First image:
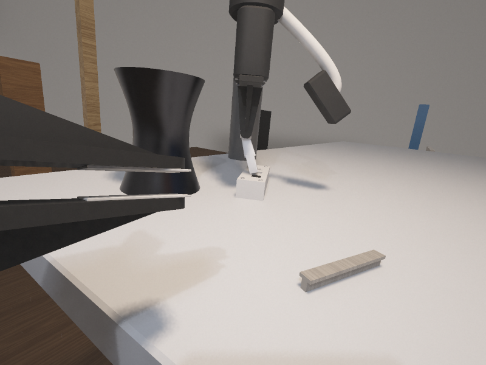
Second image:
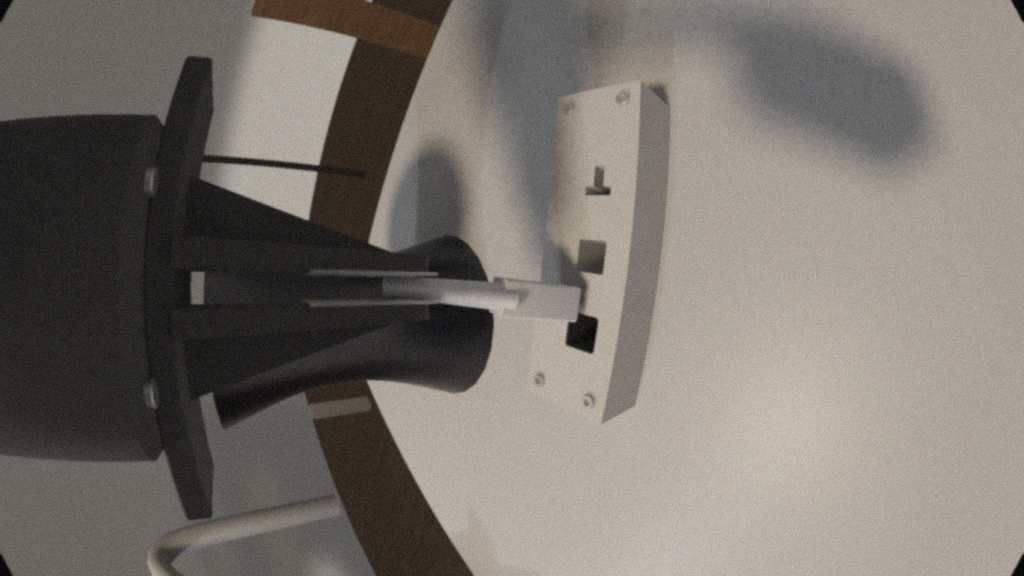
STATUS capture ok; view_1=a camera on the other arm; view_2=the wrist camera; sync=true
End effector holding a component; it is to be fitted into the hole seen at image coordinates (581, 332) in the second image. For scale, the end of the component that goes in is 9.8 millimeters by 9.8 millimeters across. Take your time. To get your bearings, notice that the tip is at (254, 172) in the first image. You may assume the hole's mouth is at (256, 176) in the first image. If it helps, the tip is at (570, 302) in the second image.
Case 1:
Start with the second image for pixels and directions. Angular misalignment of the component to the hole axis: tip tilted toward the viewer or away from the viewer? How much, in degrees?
18° toward

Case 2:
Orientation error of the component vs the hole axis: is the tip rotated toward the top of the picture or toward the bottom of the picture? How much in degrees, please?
8° down

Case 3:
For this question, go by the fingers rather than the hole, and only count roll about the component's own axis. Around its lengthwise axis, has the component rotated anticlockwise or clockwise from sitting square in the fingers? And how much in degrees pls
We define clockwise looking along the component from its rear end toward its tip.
6° clockwise

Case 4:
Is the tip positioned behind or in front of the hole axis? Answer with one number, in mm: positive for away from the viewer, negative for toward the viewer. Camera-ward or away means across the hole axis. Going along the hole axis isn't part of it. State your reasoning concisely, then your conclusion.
The second image: tip at (570, 302), hole at (581, 332)
The first image: tip at (254, 172), hole at (256, 176)
Let g be the gap along the axis, d the offset away from the second image's camera, and s the offset downward in the second image
s ≈ -8.9 mm
In the second image it looks 1.8 mm out along the axis: 0.6 g + 0.8 d + 0.06 s = 1.8
In the first image it looks 4.2 mm out along the axis: 0.98 g - 0.05 d - 0.21 s = 4.2
Solving: g = 2.4 mm, d = 1.1 mm
Answer: 1.1
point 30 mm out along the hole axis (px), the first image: (258, 150)
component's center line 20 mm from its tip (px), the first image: (250, 156)
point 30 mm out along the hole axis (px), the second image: (504, 344)
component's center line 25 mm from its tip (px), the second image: (489, 295)
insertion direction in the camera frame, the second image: [0.74, -0.01, 0.68]
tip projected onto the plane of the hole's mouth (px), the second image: (575, 302)
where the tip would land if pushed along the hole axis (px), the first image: (253, 174)

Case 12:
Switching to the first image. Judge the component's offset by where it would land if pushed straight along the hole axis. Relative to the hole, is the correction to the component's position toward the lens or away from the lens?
Toward the lens
